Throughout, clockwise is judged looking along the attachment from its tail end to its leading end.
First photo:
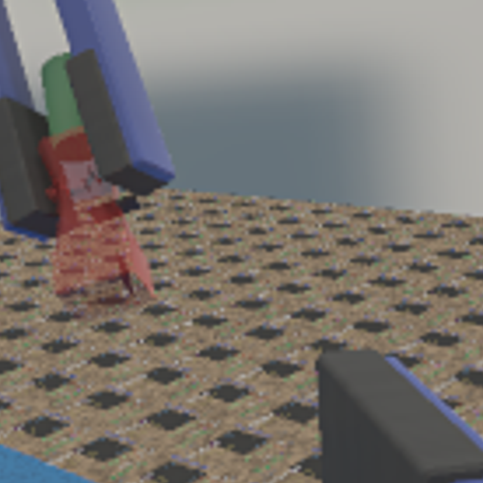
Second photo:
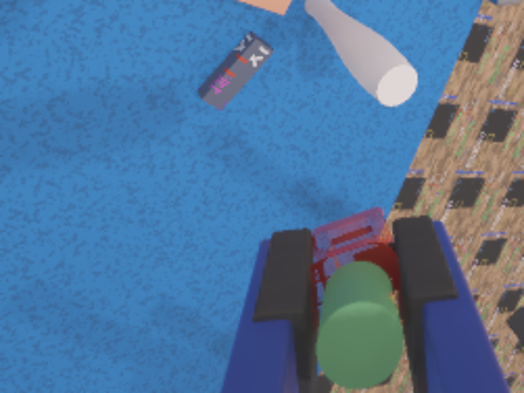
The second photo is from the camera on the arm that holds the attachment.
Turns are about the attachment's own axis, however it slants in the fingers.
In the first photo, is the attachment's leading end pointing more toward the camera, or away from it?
Toward

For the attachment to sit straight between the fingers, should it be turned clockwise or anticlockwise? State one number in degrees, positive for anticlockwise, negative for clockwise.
-12
